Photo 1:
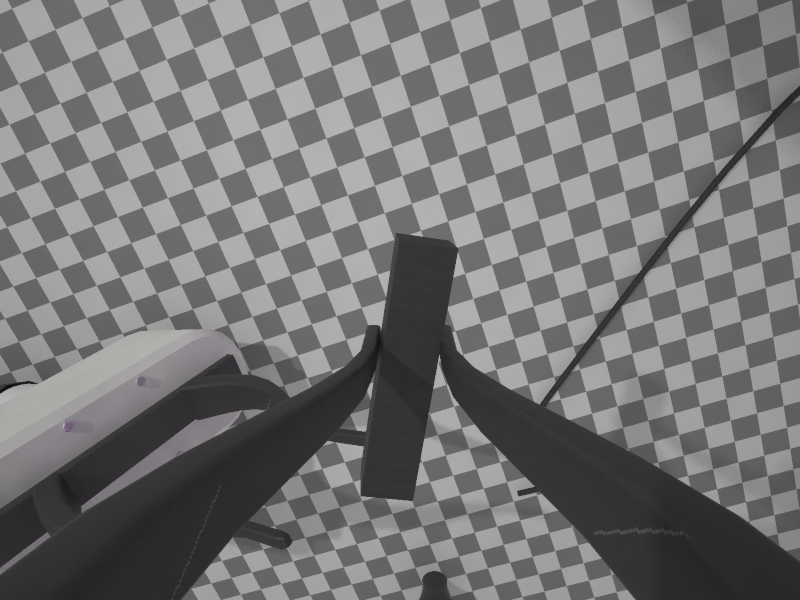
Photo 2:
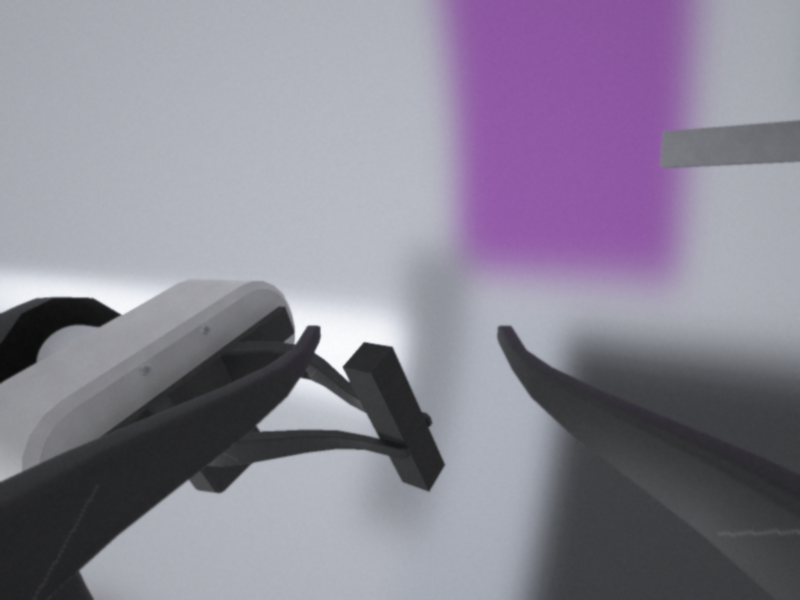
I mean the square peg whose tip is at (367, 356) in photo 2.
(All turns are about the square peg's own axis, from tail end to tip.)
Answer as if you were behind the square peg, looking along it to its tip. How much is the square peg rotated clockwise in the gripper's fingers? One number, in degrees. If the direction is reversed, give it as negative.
-5
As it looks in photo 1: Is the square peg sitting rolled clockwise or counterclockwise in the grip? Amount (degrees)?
counterclockwise, 5 degrees
